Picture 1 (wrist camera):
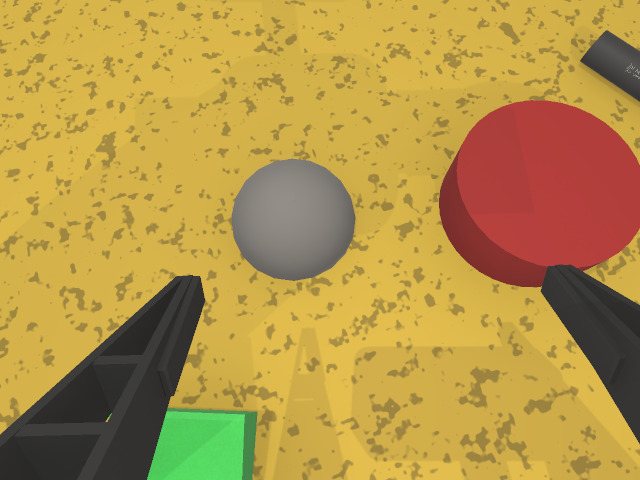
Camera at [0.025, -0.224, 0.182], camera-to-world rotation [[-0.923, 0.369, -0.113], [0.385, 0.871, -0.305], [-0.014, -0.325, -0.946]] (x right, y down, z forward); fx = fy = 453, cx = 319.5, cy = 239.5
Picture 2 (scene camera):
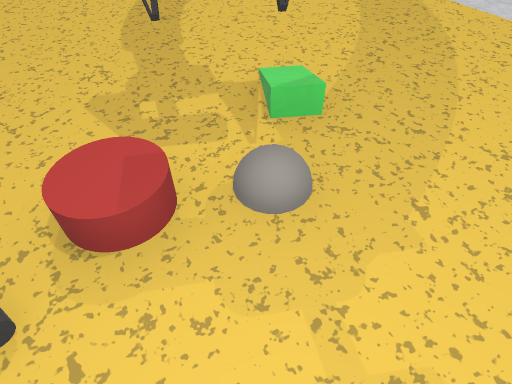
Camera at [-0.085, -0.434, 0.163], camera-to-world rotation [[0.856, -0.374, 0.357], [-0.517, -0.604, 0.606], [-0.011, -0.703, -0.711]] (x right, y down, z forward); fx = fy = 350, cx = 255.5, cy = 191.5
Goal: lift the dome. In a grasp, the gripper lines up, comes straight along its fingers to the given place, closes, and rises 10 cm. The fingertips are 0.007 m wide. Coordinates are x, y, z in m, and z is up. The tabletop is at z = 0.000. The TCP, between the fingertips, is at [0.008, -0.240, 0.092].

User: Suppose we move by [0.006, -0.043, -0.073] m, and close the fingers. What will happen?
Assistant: It slips out as the fingers close.
